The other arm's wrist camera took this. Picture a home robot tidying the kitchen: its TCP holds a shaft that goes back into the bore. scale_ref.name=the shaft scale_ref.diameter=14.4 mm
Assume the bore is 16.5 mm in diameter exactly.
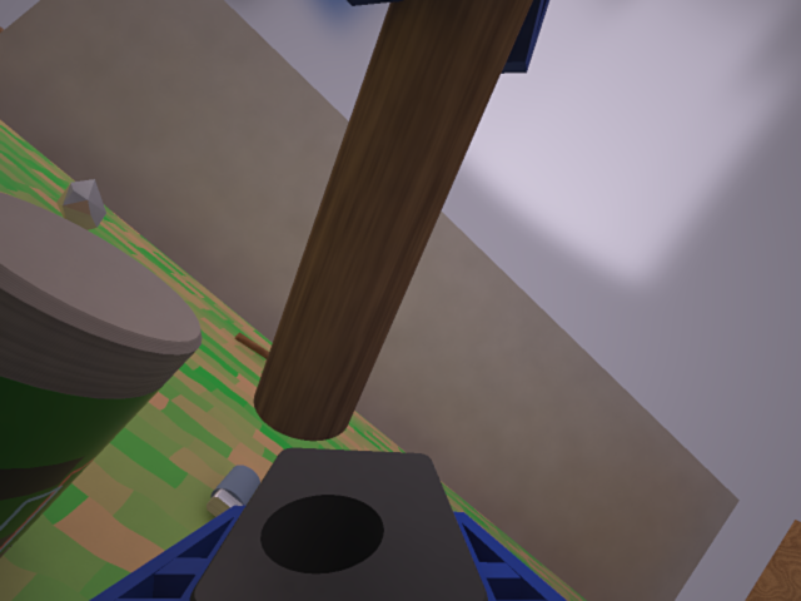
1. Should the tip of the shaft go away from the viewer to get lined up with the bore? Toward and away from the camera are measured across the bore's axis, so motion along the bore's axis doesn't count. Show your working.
Tip at (304, 405), bore at (324, 527)
Gap along the axis ≈ 15.4 mm
Pushed straight in, it lands at (294, 510)
Its miss has a component of 18.6 px away from the viewer
Scale that way ≈ 4.33 px/mm
Offset = 18.6 / 4.33 = 4.3 mm
Answer: No
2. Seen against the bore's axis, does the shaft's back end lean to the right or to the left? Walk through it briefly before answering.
Tip at (304, 405)
50 mm back along its center line: (443, 49)
If it were straight, that would be at (333, 81)
The difference has a component of 93.8 px to the right
At about 7.5 px/mm, that's 93.8 / 7.5 = 12.5 mm
Its back end leans asin(12.5 / 50) = 14° that way, so its tip points to the left
Answer: Right
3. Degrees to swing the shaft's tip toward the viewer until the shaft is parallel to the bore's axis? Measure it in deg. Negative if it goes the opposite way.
+20
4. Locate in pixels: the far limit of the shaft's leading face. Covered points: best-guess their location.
(311, 380)
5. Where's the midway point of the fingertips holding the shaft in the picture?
(447, 36)
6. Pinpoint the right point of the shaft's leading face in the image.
(349, 416)
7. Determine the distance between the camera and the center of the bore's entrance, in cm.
5.7 cm
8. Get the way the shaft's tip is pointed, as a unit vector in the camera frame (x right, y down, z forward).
[-0.39, 0.89, 0.23]
